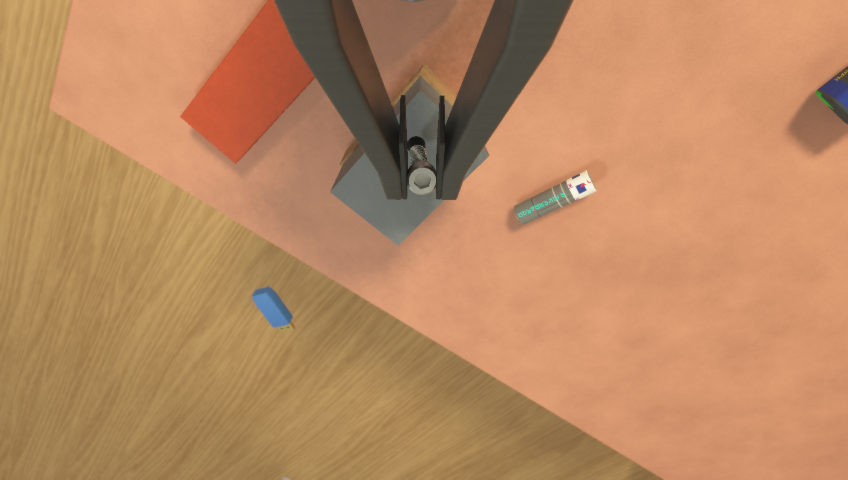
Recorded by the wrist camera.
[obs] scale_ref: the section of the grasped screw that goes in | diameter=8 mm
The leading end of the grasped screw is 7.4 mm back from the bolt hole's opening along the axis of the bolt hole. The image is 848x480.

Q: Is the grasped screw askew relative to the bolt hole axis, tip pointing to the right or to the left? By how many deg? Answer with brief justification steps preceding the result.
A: Tip at [417, 152]
30 mm back along its center line: [420, 171]
If it were straight, that would be at [416, 174]
The difference has a component of 4.0 px to the right
At about 2.39 px/mm, that's 4.0 / 2.39 = 1.7 mm
Its back end leans asin(1.7 / 30) = 3° that way, so its tip points to the left
=> left, 3 degrees
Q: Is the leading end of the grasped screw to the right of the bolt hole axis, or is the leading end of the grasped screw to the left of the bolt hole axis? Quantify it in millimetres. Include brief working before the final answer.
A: Tip at [417, 152], bolt hole at [416, 145]
Gap along the axis ≈ 7.4 mm
Pushed straight in, it lands at [417, 148]
Its miss has a component of 1.6 px to the right
Scale that way ≈ 2.05 px/mm
Offset = 1.6 / 2.05 = 0.8 mm
=> right, 0.8 mm
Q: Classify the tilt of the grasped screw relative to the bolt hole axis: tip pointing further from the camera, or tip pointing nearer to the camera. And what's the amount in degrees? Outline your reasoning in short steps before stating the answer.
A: If it were straight, the grasped screw would be seen about 17° from end-on
It's seen about 15° from end-on
Its back end leans 17 - 15 = 2° nearer to the camera, so its tip points further from the camera
=> further, 2 degrees
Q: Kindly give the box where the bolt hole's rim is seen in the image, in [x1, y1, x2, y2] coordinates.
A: [406, 136, 425, 154]
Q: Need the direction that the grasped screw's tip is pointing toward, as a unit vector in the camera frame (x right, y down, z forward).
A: [-0.06, -0.43, 0.90]
